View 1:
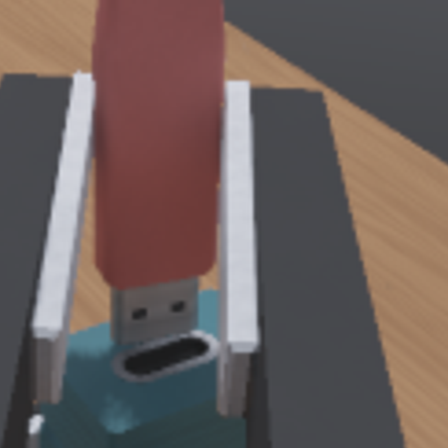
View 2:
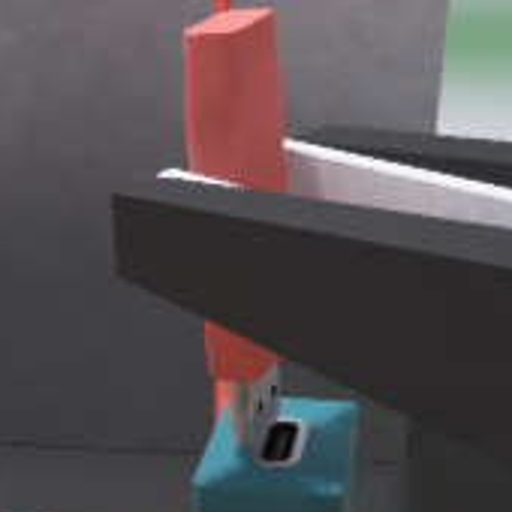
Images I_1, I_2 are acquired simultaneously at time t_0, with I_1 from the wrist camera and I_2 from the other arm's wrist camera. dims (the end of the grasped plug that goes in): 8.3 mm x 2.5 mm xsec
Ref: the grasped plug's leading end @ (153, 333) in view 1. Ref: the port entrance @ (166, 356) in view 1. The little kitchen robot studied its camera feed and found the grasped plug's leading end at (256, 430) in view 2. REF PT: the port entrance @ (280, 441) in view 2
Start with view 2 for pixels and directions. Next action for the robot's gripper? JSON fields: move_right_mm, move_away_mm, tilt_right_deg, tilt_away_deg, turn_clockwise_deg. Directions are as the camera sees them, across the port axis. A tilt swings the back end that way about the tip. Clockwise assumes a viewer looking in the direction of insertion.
{"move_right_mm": 2.3, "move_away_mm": -0.3, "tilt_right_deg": 4, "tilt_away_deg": -1, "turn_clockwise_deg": -12}

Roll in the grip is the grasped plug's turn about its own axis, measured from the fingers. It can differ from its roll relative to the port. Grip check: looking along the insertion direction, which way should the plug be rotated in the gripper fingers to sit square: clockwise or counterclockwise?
Clockwise

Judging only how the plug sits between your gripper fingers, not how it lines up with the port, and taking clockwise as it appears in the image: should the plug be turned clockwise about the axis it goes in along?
Yes
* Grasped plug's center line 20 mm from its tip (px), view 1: (157, 136)
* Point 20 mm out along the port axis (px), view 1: (181, 168)
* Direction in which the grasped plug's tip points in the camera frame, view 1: [0.04, 0.84, 0.54]
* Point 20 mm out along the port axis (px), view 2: (286, 226)
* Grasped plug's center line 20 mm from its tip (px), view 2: (242, 213)
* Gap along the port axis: 1.0 mm
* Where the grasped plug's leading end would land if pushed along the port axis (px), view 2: (256, 439)
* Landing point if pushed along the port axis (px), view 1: (153, 341)

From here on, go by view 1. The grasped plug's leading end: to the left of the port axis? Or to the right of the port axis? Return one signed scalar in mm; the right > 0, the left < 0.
-1.3

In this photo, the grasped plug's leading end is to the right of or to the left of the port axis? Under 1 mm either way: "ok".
Left

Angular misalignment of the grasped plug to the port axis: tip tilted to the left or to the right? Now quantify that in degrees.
2.6 deg right
